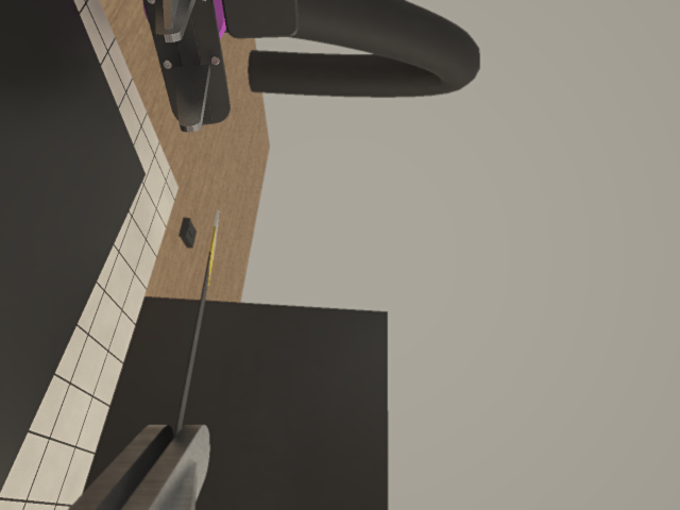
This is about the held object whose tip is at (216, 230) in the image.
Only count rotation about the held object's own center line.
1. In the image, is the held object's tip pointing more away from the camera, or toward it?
Away
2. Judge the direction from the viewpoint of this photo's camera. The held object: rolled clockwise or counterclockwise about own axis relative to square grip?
Clockwise
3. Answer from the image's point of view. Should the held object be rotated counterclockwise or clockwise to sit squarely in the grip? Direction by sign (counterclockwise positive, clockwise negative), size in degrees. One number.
16
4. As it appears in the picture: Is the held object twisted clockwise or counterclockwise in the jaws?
Clockwise
